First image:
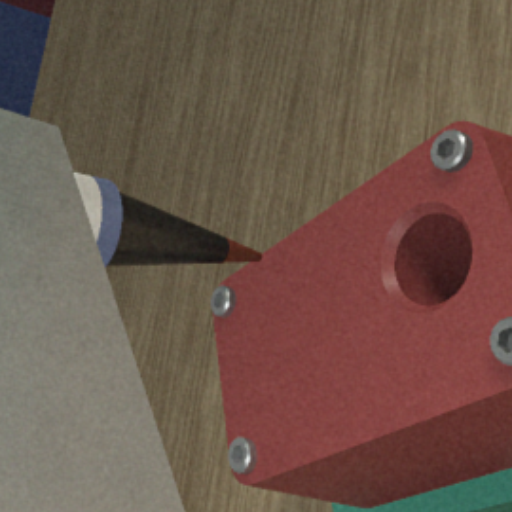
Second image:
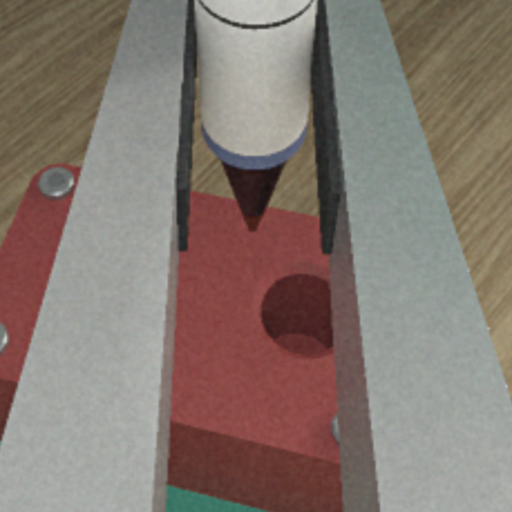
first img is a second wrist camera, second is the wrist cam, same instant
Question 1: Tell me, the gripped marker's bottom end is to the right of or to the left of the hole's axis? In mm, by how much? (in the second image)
left, 10.0 mm

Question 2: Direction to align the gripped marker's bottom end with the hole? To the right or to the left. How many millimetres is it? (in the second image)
right, 10.0 mm

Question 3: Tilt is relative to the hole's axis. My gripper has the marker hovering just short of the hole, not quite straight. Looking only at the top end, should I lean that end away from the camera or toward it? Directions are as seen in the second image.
Away from the camera.

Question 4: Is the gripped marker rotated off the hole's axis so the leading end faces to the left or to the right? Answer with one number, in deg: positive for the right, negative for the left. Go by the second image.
+1

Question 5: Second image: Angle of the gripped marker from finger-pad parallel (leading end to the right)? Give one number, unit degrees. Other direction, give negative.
+2
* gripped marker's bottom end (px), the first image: [259, 257]
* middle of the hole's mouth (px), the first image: [423, 256]
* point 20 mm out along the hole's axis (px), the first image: [324, 228]
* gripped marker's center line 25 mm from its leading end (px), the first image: [128, 231]
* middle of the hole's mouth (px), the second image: [304, 308]
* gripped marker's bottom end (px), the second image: [252, 228]
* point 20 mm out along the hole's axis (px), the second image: [311, 249]
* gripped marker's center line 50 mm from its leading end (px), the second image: [254, 38]
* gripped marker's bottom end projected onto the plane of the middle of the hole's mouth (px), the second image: [248, 305]
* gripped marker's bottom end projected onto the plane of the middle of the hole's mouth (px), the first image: [383, 290]

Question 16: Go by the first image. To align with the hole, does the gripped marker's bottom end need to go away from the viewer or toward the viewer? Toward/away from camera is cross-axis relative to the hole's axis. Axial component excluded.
toward

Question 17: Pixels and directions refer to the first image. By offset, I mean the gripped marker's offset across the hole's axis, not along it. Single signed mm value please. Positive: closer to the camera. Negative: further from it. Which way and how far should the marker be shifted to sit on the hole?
6.8
